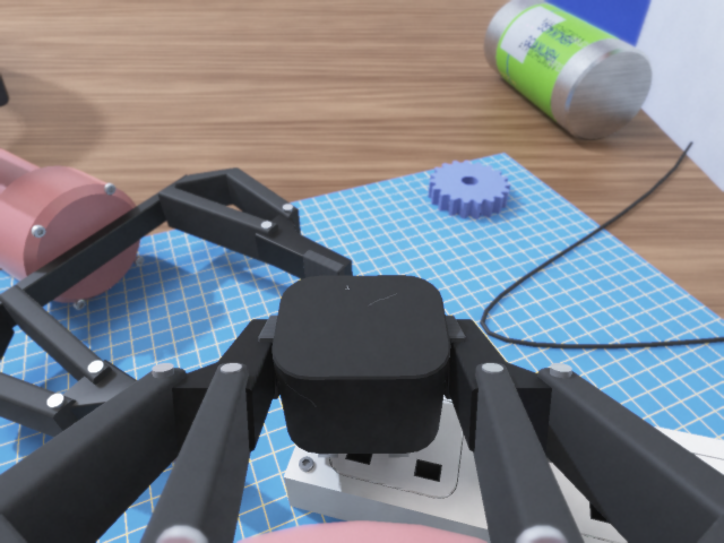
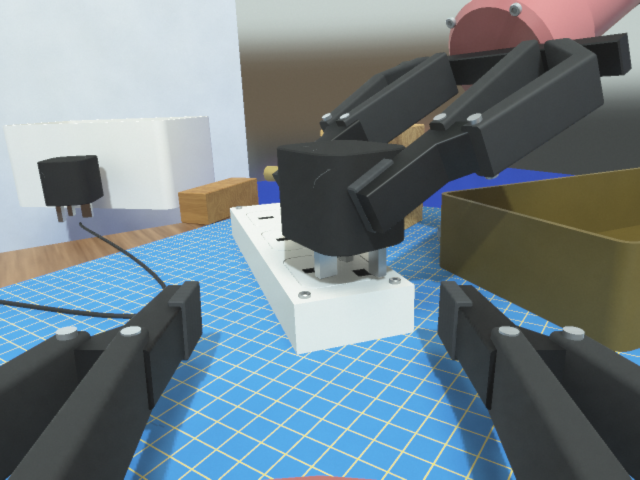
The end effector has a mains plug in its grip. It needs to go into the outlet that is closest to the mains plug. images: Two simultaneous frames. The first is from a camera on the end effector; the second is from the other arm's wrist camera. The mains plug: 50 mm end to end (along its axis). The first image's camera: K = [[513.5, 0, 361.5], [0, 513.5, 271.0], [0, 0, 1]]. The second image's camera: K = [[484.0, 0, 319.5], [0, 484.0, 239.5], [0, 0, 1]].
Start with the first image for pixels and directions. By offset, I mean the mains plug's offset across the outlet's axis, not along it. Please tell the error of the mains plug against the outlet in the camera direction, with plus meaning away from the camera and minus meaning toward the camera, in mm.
+2 mm

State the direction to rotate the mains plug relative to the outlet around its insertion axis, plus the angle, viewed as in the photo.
clockwise, 15°

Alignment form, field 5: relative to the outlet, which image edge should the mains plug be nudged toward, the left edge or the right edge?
Right edge

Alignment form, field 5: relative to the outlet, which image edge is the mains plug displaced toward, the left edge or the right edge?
Left edge

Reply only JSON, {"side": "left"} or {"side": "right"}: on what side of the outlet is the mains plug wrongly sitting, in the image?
{"side": "left"}
